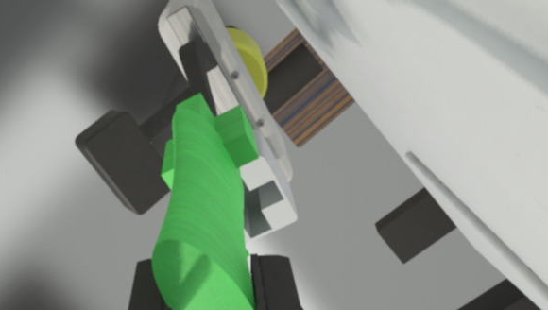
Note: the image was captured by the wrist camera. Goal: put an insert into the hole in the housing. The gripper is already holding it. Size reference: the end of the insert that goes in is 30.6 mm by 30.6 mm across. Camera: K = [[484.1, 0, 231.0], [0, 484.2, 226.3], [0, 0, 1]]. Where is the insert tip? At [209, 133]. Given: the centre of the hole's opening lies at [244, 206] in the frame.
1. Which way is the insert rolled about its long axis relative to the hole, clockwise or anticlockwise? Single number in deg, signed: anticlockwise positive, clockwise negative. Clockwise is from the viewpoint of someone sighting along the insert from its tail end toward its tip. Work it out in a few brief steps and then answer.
Across its tip, its midline runs from [175, 150] to [244, 115]
Matched to the hole, that would run from [175, 151] to [243, 114]
So it's rolled about 2° clockwise
Answer: -2
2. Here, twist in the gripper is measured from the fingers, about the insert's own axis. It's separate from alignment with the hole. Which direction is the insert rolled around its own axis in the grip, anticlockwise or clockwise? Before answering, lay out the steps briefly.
Across its tip, its midline runs from [175, 150] to [244, 115]
Square in the fingers, that would run from [169, 134] to [248, 132]
So it's rolled about 27° anticlockwise
Answer: Anticlockwise
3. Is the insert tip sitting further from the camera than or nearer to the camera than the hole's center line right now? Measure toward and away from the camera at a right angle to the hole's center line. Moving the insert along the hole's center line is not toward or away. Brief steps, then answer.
Tip at [209, 133], hole at [244, 206]
Gap along the axis ≈ 0.5 mm
Pushed straight in, it lands at [209, 132]
Its miss has a component of 74.2 px nearer to the camera
Scale that way ≈ 2.33 px/mm
Offset = 74.2 / 2.33 = 31.8 mm
Answer: Nearer
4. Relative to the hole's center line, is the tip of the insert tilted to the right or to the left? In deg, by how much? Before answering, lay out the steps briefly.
Tip at [209, 133]
50 mm back along its center line: [210, 201]
If it were straight, that would be at [206, 199]
The difference has a component of 4.3 px to the right
At about 3.53 px/mm, that's 4.3 / 3.53 = 1.2 mm
Its tail end leans asin(1.2 / 50) = 1° that way, so its tip points to the left
Answer: Left, 1°
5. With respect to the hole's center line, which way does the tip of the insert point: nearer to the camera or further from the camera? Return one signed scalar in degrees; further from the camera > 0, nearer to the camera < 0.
-1
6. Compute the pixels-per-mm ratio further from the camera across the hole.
2.1
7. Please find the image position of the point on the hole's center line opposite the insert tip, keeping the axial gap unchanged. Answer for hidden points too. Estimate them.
[244, 206]
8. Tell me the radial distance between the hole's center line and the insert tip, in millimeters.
34.3 mm
